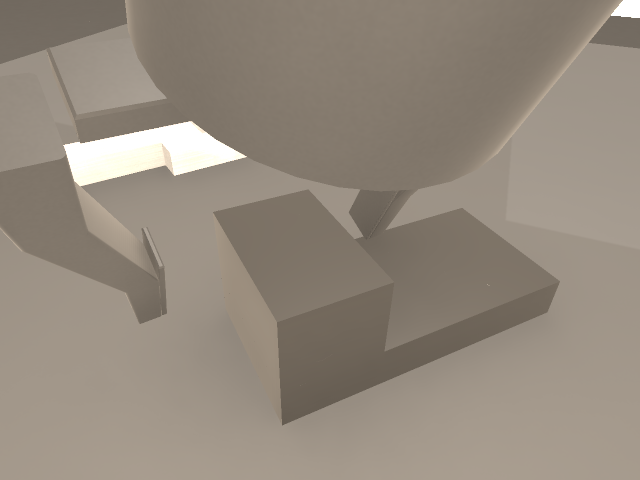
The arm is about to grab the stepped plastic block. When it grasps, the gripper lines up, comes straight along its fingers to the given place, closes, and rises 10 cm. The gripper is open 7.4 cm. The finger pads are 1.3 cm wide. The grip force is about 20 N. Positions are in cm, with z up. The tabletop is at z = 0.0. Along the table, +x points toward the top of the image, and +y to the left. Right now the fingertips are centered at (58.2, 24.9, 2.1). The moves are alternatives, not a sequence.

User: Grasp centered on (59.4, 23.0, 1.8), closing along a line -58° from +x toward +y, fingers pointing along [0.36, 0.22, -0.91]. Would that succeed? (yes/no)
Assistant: no

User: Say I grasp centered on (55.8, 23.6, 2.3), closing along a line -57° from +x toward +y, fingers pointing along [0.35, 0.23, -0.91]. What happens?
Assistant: It's held firmly, and lifts cleanly.

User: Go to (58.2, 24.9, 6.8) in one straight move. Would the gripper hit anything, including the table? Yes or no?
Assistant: No

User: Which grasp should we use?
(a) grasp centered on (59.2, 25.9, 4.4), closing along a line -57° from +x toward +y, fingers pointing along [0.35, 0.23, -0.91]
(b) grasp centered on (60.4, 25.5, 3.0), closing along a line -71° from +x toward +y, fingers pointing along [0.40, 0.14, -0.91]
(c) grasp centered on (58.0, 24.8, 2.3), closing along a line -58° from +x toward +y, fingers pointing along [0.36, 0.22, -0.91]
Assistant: (c)

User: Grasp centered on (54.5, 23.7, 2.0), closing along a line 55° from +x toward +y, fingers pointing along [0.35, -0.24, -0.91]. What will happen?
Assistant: It slips out as the fingers close.

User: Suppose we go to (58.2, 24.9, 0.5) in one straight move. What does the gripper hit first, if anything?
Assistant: The stepped plastic block
